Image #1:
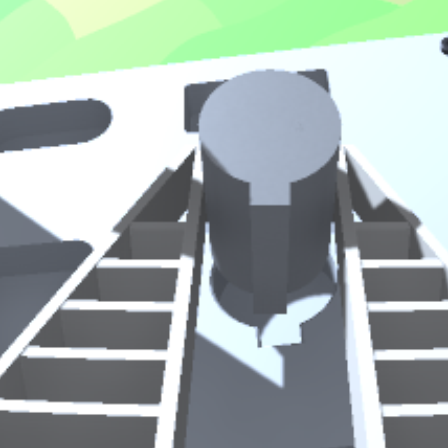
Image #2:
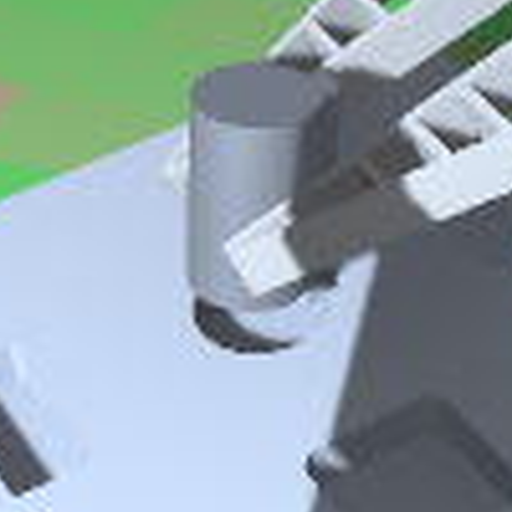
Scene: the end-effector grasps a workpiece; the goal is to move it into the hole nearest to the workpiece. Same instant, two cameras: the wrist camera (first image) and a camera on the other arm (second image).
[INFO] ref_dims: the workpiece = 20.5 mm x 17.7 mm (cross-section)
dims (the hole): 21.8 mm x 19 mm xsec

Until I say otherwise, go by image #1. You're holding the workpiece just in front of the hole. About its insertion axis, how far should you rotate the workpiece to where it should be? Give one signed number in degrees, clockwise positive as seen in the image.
-5°

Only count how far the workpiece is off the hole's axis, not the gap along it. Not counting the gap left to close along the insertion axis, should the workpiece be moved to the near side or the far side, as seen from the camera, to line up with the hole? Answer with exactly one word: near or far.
near

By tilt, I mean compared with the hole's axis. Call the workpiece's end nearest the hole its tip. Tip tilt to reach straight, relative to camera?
10° toward the camera.

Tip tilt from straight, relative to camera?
10° away from the camera.

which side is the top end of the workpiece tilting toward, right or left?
right

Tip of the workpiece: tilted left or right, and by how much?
Left by 4°
